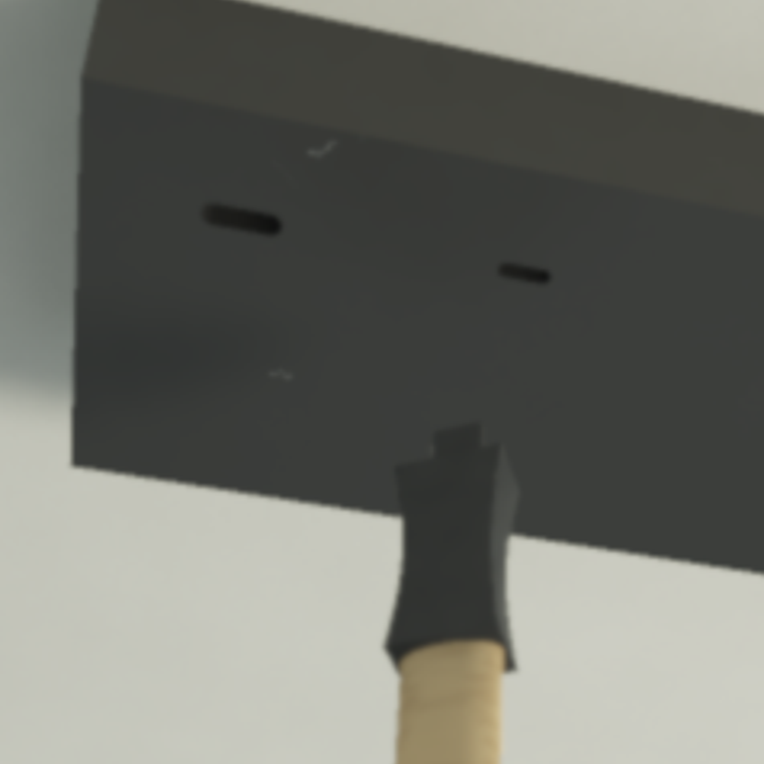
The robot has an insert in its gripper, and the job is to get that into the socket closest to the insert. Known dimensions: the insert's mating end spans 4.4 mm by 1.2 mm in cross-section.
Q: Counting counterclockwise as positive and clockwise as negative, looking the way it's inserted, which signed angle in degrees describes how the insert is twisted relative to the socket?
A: 30°
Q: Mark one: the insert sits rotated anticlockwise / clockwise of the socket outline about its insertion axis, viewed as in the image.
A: anticlockwise
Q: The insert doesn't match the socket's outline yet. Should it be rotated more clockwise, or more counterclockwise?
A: It should be rotated more clockwise.
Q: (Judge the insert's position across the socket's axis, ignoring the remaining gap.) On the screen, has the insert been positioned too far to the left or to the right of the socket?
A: It has been positioned too far to the left.
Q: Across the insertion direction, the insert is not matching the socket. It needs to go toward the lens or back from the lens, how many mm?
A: Toward the lens, 4.8 mm.
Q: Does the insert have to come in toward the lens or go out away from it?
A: in
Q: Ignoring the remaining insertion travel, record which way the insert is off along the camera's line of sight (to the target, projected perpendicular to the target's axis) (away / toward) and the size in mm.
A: Away, 4.8 mm
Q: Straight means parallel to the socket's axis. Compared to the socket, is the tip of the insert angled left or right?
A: Right.
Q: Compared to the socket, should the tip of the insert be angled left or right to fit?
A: Left.
